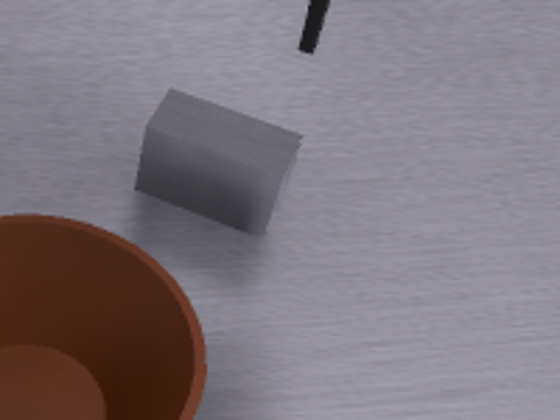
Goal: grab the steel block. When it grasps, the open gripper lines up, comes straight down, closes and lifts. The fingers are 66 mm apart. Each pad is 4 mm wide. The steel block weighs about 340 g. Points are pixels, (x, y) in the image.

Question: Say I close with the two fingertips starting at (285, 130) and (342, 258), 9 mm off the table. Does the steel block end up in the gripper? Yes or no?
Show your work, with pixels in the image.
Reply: Way in: clear.
Between the pads: nothing. They close 5 mm to the side of it.
Answer: No
